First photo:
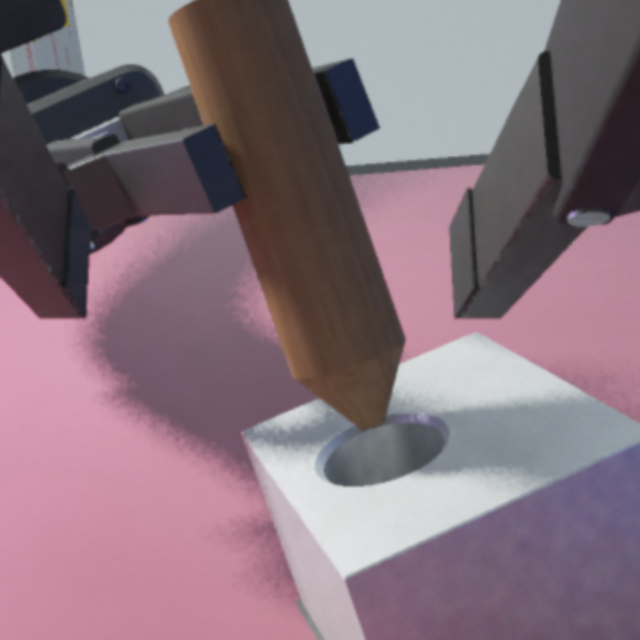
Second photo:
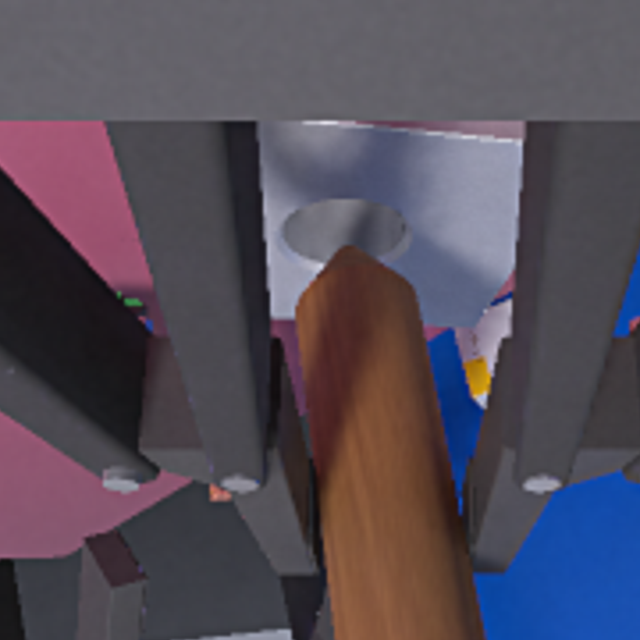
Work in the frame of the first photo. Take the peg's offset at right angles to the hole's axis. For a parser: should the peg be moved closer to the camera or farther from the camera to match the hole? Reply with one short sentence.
It should be moved closer to the camera.

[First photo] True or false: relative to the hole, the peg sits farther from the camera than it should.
True

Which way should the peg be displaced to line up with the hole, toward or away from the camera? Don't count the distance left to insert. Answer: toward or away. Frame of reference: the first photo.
toward

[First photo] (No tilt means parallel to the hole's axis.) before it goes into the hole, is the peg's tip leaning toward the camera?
yes

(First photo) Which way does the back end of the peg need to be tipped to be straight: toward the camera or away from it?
The back end needs to be tipped toward the camera.
